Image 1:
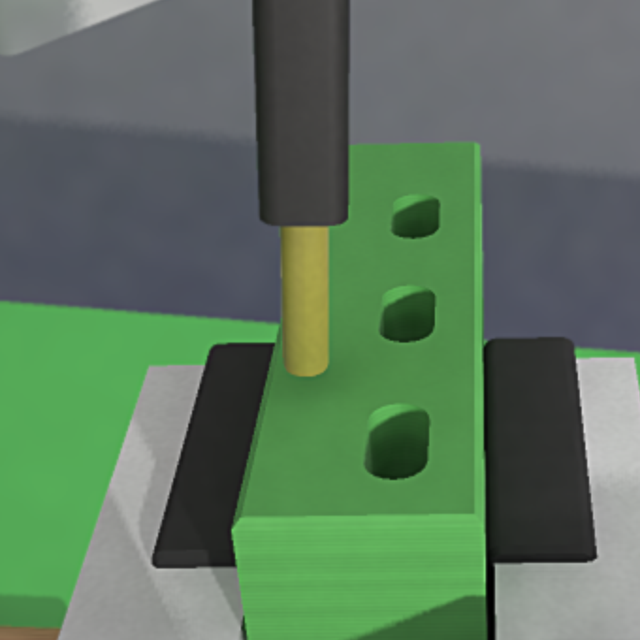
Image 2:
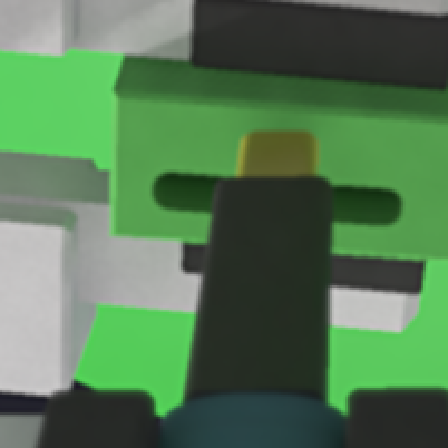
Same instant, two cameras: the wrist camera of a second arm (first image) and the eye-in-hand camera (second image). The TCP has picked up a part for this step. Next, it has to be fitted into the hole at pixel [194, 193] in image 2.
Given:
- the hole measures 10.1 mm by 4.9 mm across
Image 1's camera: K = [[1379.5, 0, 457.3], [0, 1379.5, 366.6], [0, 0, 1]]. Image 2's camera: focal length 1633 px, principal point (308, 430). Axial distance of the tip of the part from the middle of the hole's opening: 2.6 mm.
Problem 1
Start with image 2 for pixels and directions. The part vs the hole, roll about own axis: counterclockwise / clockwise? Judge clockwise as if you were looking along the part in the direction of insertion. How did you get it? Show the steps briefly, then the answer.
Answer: Across its leading end, its midline runs from (243, 144) to (316, 143)
Matched to the hole, that would run from (243, 141) to (316, 147)
So it's rolled about 6° counterclockwise
So: Counterclockwise

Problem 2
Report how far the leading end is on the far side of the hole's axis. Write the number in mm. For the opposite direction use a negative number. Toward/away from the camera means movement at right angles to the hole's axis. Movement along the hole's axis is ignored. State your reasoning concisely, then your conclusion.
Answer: Image 2: leading end at (279, 144), hole at (194, 193)
Image 1: leading end at (305, 348), hole at (397, 440)
Let g be the gap along the axis, d the offset away from image 2's camera, and s the offset to the right in image 2
s ≈ 9.1 mm
In image 2 it looks -7.1 mm out along the axis: 0.39 g + 0.92 d - 0.06 s = -7.1
In image 1 it looks 8.0 mm out along the axis: 0.82 g - 0.08 d + 0.57 s = 8.0
Solving: g = 2.6 mm, d = -8.2 mm
So: -8.2

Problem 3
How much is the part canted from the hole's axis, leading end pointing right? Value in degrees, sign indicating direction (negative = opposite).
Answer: 1

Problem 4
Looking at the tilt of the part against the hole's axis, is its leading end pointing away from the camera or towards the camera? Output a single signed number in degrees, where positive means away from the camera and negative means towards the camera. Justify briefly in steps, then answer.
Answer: Leading end at (279, 144)
50 mm back along its center line: (257, 390)
If it were straight, that would be at (268, 354)
The difference has a component of 38.7 px away from the camera
At about 9.98 px/mm, that's 38.7 / 9.98 = 3.9 mm
Its tail end leans asin(3.9 / 50) = 4° that way, so its leading end points towards the camera
So: -4
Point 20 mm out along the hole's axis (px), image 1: (382, 205)
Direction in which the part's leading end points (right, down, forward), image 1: [-0.05, 0.84, 0.55]
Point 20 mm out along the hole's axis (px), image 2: (182, 266)
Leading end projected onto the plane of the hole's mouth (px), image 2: (280, 135)
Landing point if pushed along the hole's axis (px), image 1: (308, 375)

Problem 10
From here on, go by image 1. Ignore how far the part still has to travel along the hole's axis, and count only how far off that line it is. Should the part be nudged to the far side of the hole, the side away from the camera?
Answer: No

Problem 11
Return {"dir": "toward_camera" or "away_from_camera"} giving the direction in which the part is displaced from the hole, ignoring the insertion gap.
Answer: {"dir": "away_from_camera"}

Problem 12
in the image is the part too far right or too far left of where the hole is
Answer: too far left

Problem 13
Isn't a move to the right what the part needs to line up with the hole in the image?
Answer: Yes
